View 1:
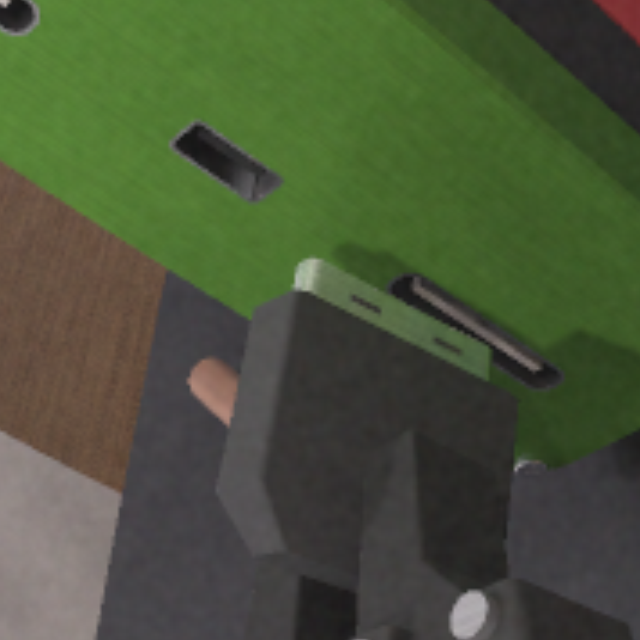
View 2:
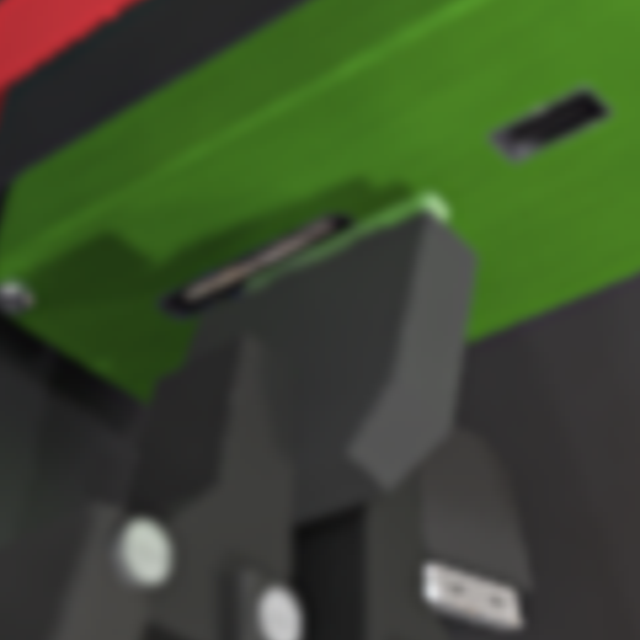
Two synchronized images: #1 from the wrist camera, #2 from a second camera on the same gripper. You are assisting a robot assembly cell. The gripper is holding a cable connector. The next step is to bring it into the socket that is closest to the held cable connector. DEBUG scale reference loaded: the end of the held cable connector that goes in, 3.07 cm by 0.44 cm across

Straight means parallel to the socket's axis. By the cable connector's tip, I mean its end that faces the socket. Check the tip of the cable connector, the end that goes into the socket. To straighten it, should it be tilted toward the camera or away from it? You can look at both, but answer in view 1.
Away from it
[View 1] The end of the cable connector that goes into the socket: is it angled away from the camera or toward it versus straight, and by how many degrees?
Toward the camera, 12°
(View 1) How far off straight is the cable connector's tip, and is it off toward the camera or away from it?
12°, toward the camera
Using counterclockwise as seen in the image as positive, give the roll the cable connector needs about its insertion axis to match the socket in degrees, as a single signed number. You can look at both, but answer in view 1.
-3
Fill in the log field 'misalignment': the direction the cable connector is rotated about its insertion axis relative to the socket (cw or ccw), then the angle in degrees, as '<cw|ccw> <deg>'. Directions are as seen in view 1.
ccw 3
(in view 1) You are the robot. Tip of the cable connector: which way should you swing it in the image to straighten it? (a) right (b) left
b
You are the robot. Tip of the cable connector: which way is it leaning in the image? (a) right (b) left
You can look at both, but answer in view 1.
a
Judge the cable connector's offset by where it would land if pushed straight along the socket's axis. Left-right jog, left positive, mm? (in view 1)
-10.5 mm
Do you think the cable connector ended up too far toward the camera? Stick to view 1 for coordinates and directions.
Yes
